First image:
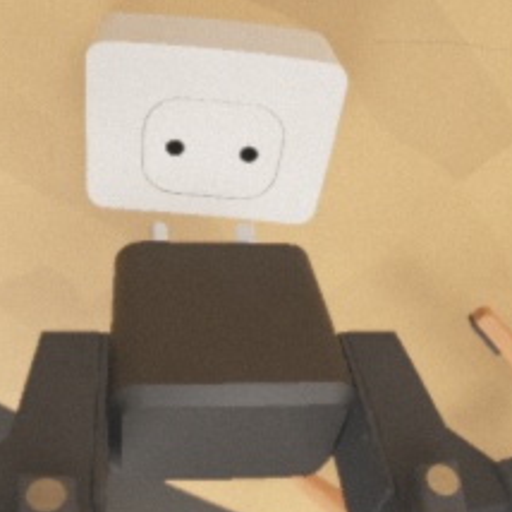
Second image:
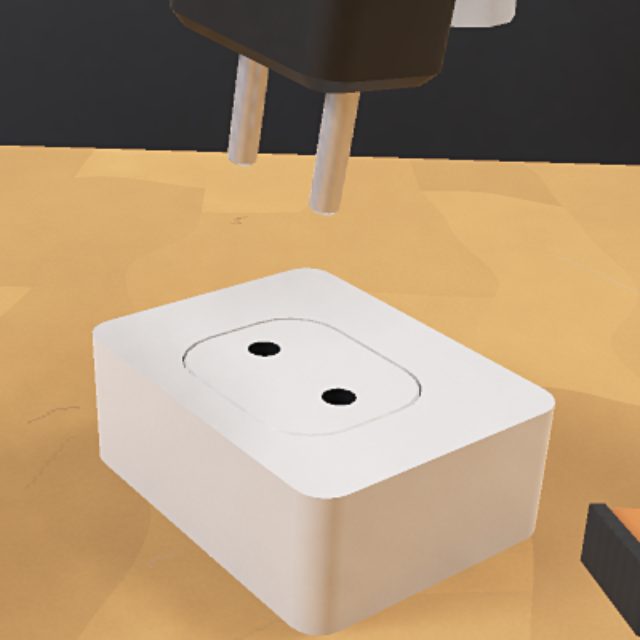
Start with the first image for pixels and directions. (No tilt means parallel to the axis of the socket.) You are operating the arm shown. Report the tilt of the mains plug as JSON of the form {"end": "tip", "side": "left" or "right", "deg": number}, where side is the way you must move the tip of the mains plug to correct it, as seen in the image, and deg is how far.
{"end": "tip", "side": "right", "deg": 5}

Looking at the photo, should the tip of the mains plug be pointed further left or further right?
It should be pointed further right.

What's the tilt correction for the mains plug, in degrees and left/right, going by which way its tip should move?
5° right

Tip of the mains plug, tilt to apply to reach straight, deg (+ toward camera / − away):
4°

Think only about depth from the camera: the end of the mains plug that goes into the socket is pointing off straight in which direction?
Away from the camera

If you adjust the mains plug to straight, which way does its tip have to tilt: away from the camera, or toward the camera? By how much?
Toward the camera, 4 degrees

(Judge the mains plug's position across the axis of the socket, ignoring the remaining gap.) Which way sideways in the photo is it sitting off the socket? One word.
left

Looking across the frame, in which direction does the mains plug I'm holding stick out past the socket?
To the left.

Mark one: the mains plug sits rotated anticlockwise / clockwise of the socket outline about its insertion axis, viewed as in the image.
anticlockwise

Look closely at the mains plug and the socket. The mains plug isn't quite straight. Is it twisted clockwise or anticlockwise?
anticlockwise

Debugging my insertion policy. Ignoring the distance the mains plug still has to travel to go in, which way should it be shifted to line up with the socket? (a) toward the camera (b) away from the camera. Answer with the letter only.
a

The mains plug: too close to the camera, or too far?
Too far
